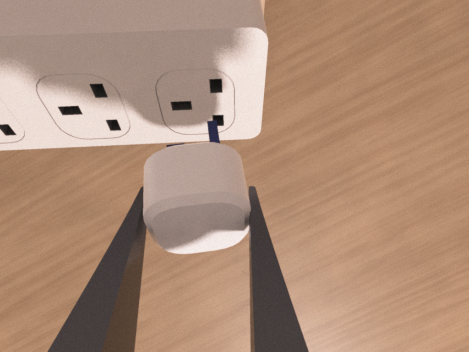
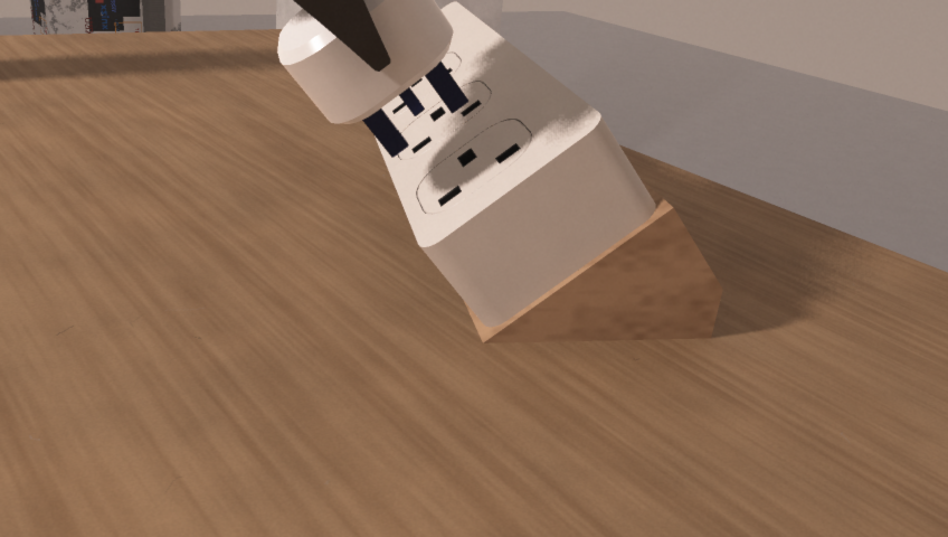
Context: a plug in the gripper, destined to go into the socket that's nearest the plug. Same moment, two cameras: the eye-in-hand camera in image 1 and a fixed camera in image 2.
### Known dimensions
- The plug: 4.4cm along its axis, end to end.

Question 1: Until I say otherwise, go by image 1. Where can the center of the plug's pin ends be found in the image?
x=192, y=144
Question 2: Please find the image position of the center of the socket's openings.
x=197, y=105
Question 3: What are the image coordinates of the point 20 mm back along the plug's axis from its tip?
x=196, y=180
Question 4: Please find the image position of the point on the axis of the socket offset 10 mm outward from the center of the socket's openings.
x=197, y=120
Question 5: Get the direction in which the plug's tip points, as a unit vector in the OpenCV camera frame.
[-0.14, -0.82, 0.56]
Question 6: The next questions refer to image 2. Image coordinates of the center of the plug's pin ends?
x=422, y=117
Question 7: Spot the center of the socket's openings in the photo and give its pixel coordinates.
x=472, y=164
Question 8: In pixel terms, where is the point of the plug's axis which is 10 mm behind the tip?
x=404, y=92
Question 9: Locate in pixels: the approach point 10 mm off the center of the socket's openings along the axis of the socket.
x=454, y=140
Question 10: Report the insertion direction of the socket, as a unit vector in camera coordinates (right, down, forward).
[0.55, 0.69, 0.47]
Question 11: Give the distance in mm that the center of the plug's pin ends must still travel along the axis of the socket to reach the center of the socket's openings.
21.3 mm
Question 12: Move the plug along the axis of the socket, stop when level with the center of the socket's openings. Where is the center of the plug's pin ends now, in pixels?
x=461, y=169
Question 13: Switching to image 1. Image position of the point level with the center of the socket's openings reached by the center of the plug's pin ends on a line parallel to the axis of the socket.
x=193, y=110
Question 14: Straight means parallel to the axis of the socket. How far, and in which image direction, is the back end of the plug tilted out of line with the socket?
5° to the right
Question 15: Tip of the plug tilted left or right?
Left
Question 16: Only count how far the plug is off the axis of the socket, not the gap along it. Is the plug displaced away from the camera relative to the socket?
Yes
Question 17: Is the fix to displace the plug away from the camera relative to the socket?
No
